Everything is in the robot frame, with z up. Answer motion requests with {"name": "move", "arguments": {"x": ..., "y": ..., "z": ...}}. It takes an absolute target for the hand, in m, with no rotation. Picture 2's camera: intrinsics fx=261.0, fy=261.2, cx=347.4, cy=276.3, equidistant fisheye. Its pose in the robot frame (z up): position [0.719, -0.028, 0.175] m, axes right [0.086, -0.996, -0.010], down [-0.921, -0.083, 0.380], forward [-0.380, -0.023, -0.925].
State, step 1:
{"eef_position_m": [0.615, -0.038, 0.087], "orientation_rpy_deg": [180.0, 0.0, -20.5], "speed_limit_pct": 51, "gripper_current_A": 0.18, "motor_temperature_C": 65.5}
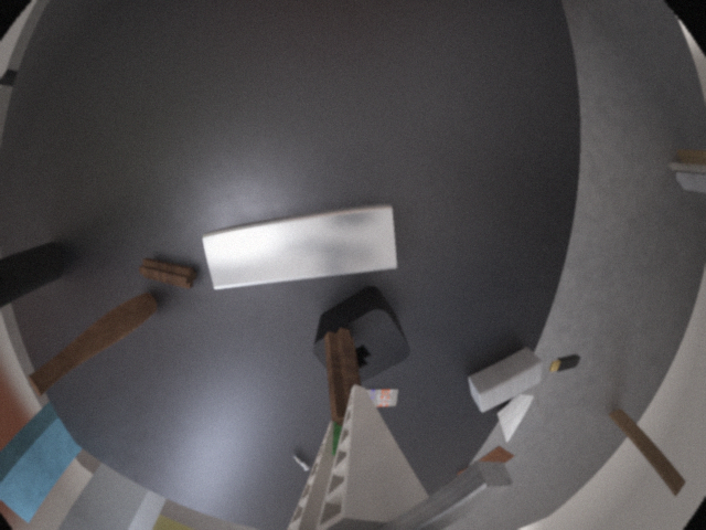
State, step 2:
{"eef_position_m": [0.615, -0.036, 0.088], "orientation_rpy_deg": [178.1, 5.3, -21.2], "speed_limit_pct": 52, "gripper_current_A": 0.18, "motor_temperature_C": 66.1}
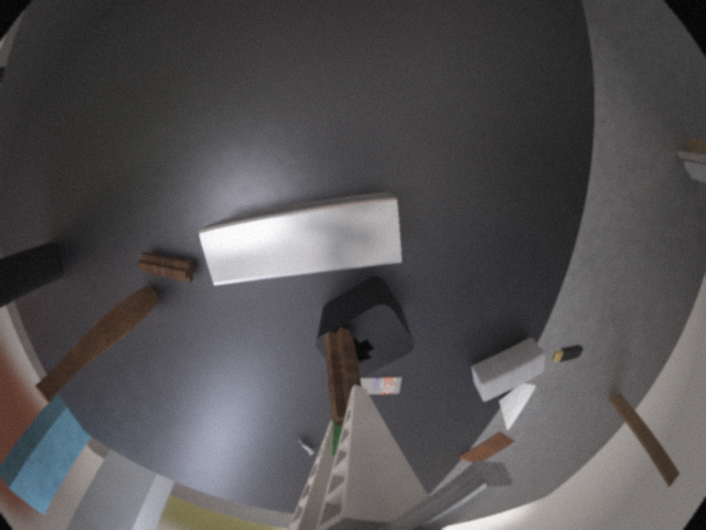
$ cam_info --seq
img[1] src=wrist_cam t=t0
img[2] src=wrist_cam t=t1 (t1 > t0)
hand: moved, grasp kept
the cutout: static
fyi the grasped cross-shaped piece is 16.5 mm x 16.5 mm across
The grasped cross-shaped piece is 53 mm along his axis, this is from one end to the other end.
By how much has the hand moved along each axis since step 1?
[0.000, 0.002, 0.001]

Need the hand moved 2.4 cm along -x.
{"name": "move", "arguments": {"x": 0.591, "y": -0.036, "z": 0.088}}
